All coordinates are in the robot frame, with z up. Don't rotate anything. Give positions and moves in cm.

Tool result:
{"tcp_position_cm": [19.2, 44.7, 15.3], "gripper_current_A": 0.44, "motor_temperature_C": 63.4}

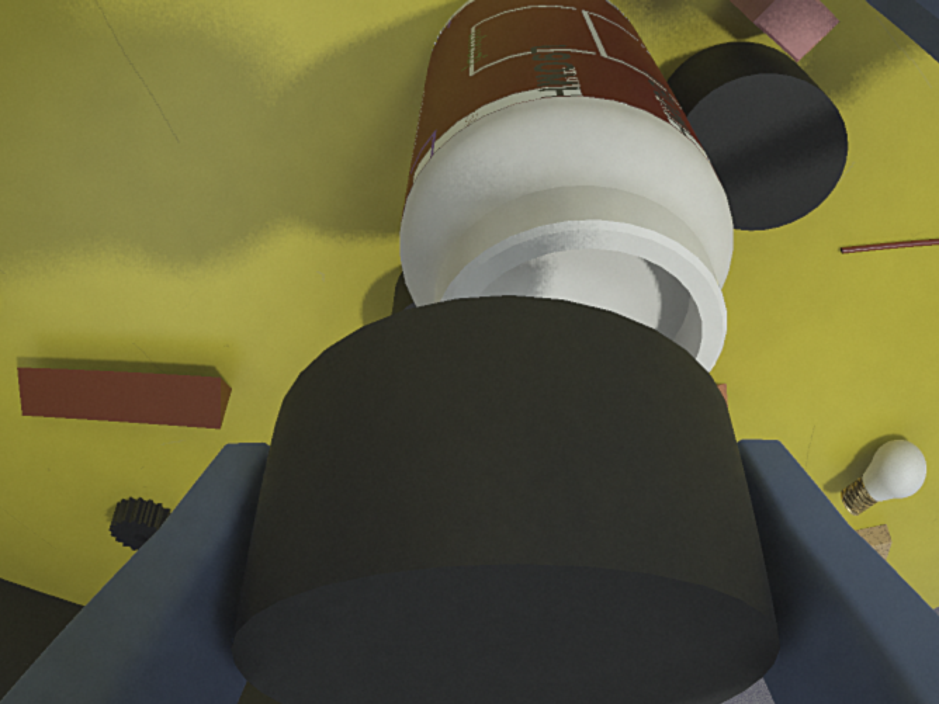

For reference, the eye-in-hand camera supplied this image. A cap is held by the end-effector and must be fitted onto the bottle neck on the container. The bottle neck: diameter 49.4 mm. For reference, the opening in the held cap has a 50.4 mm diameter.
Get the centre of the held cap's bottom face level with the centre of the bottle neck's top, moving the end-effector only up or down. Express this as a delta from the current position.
[0.0, 0.0, -3.5]
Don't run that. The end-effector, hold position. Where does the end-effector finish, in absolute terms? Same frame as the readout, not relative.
[19.2, 44.7, 15.3]
